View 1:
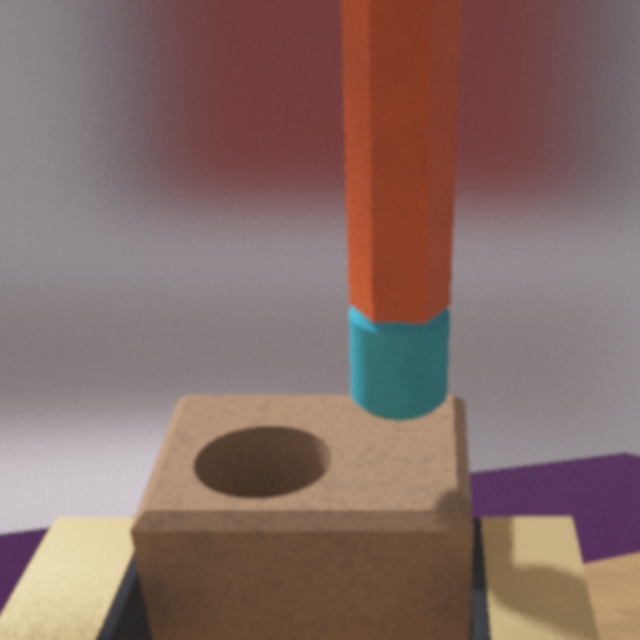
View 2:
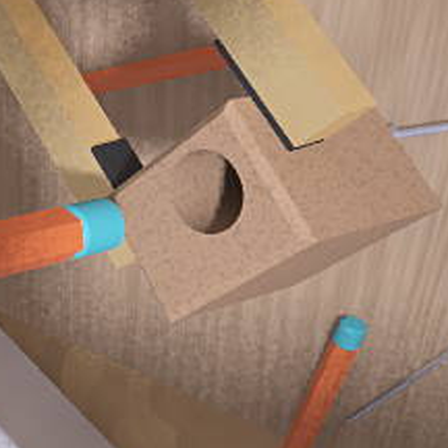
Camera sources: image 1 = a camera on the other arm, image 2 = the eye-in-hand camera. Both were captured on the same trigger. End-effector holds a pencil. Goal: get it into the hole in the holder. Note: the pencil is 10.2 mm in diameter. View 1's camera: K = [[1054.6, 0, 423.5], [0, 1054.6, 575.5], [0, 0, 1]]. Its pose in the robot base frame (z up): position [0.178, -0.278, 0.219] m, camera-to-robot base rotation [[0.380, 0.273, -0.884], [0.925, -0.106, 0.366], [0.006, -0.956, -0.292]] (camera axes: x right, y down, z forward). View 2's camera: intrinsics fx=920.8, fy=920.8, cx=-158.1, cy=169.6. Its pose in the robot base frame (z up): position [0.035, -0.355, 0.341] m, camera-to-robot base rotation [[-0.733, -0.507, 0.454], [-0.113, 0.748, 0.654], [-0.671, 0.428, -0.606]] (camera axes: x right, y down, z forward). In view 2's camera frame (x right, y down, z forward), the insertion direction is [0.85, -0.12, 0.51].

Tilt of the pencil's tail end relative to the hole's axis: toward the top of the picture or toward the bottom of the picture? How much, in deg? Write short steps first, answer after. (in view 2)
Leading end at (108, 223)
20 mm back along its center line: (29, 241)
If it were straight, that would be at (30, 239)
The difference has a component of 1.6 px toward the bottom of the picture
At about 5.53 px/mm, that's 1.6 / 5.53 = 0.3 mm
Its tail end leans asin(0.3 / 20) = 1° that way, so its leading end points toward the top of the picture
Final answer: 1° down
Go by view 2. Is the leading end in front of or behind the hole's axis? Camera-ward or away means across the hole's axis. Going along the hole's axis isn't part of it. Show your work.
View 2: leading end at (108, 223), hole at (205, 191)
View 1: leading end at (399, 401), hole at (263, 460)
Let g be the gap along the axis, d the offset away from view 2's camera, and s the offset downward in view 2
s ≈ 1.9 mm
In view 2 it looks 18.4 mm out along the axis: 0.62 g + 0.78 d - 0.01 s = 18.4
In view 1 it looks 4.8 mm out along the axis: 0.85 g - 0.25 d + 0.46 s = 4.8
Solving: g = 9.4 mm, d = 16.2 mm
Final answer: Behind
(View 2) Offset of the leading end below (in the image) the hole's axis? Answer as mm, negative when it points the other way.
1.9
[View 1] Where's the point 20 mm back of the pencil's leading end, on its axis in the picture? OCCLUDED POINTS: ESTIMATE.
(400, 213)
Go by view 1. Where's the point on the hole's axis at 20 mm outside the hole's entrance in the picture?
(244, 294)
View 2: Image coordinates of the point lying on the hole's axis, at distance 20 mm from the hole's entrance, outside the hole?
(129, 207)
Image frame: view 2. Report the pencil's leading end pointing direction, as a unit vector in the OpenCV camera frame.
[0.86, -0.14, 0.50]
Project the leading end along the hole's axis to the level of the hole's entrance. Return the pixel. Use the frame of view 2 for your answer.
(141, 215)
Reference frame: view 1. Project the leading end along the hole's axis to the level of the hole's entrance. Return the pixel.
(400, 476)
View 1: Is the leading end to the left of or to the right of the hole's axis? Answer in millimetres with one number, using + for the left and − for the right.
-15.4
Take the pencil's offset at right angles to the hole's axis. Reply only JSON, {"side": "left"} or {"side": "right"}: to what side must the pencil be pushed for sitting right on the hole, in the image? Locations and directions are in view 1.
{"side": "left"}
